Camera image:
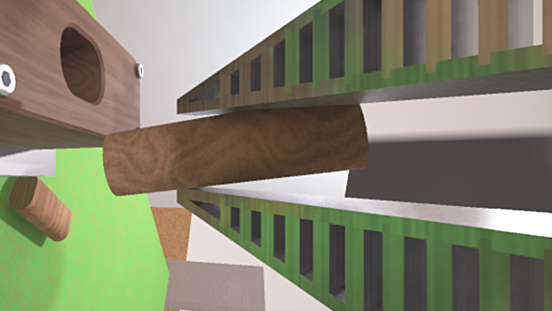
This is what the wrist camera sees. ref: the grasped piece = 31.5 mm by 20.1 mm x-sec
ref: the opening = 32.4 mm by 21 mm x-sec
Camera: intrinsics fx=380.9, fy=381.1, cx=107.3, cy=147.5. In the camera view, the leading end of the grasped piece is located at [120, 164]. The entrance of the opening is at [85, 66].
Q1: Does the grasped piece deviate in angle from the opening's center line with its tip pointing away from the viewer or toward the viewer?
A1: toward
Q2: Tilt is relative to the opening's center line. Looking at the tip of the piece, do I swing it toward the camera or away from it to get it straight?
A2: Away
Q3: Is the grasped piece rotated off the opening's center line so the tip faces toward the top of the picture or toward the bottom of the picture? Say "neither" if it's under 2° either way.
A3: down
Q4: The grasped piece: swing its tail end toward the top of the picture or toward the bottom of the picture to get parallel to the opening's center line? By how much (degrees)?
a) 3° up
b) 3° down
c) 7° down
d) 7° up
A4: c
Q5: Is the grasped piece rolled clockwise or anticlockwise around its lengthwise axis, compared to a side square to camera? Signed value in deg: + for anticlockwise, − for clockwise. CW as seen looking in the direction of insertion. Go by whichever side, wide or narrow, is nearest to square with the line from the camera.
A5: -1
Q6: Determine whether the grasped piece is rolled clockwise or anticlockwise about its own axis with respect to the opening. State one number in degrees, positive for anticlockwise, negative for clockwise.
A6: 4
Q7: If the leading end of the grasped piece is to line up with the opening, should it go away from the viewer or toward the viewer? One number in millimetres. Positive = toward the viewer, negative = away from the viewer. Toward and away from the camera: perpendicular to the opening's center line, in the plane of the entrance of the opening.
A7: 4
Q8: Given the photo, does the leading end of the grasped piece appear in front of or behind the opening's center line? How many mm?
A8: behind, 4 mm
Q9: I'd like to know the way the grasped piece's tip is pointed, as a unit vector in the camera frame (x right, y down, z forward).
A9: [-0.93, 0.15, 0.34]
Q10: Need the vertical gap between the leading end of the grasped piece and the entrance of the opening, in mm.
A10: 8 mm
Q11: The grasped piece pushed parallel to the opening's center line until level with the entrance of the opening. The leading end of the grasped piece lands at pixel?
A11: [97, 164]
